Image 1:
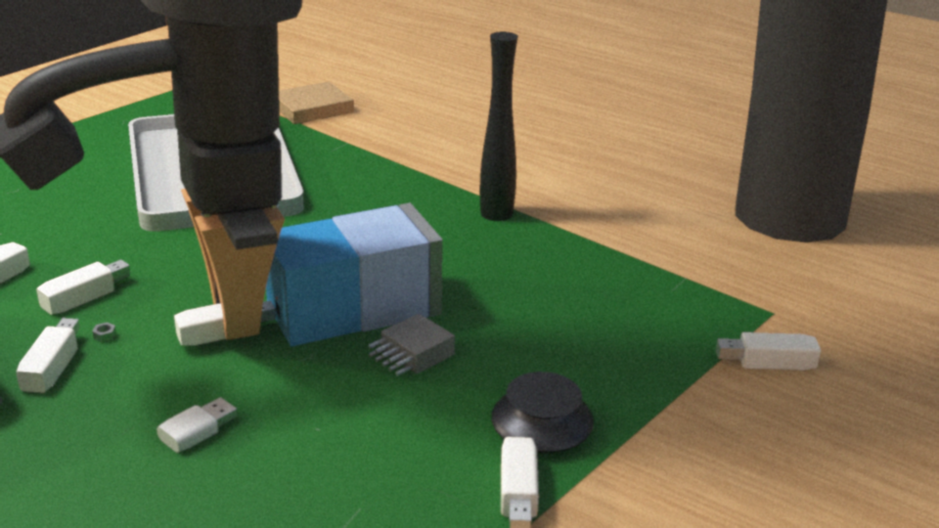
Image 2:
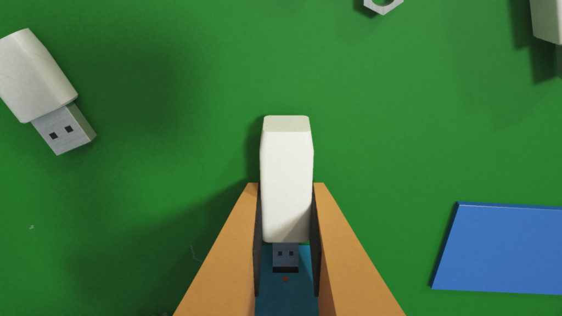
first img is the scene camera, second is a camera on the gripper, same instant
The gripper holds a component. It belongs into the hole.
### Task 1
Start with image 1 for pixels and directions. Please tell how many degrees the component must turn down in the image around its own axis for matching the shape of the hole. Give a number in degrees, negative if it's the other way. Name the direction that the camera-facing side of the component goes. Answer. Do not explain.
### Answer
0

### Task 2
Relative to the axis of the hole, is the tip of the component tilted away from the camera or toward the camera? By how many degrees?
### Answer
0 degrees

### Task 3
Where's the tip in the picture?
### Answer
(273, 310)

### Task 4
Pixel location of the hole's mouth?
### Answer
(277, 309)

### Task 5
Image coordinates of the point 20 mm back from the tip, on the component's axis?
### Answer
(234, 318)

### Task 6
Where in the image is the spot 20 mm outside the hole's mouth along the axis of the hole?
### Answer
(238, 317)

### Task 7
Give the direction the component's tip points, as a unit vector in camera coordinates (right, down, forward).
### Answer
[0.91, -0.19, 0.37]

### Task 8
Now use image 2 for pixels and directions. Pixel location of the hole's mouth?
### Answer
(285, 264)

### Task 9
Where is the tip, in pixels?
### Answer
(285, 259)

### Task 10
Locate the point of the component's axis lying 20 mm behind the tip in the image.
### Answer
(285, 208)

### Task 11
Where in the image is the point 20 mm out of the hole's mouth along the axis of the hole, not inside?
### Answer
(285, 214)

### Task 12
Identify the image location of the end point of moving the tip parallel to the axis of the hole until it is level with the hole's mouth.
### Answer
(285, 264)

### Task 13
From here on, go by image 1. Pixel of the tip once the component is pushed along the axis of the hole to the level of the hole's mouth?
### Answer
(277, 309)
